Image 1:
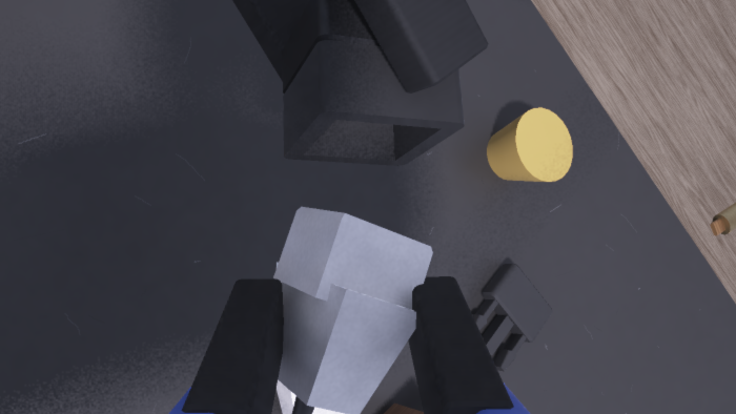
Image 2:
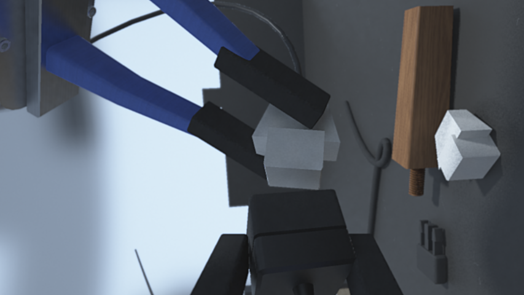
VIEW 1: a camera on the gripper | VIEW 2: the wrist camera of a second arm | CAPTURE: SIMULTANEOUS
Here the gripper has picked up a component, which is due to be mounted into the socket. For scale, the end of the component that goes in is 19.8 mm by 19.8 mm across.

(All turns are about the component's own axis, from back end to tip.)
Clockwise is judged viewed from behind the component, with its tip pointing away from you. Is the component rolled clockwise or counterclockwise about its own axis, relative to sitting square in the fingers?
clockwise
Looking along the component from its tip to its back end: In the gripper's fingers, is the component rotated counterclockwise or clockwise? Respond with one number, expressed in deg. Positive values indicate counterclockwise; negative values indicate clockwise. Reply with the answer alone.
29
